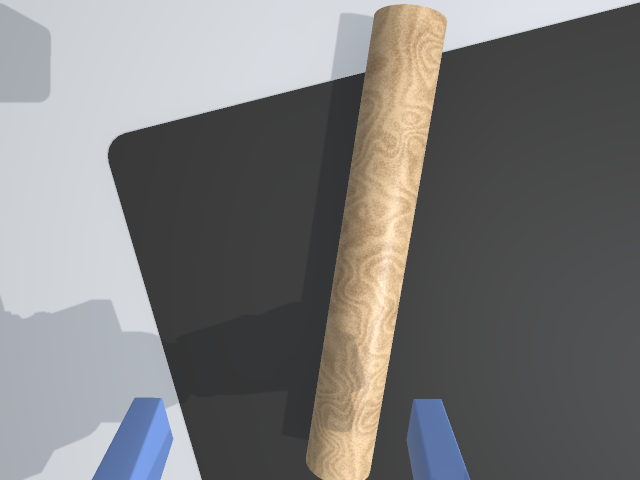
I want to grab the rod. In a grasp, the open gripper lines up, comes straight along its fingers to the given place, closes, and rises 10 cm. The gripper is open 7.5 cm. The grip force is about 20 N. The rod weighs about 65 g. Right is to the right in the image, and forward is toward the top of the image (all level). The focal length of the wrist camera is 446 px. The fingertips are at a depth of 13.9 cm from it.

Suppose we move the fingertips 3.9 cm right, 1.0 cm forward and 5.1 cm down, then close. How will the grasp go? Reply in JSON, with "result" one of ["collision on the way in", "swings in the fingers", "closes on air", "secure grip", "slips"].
{"result": "secure grip"}

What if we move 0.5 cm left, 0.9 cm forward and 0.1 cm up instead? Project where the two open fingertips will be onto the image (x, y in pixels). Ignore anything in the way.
(150, 394) and (394, 395)

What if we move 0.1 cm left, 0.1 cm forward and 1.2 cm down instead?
(176, 399) and (399, 400)

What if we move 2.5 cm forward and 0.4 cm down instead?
(169, 335) and (408, 336)

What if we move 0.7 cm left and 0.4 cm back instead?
(146, 431) and (387, 432)

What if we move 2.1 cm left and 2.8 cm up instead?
(44, 478) and (347, 479)

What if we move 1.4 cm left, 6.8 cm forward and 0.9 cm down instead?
(125, 198) and (364, 199)
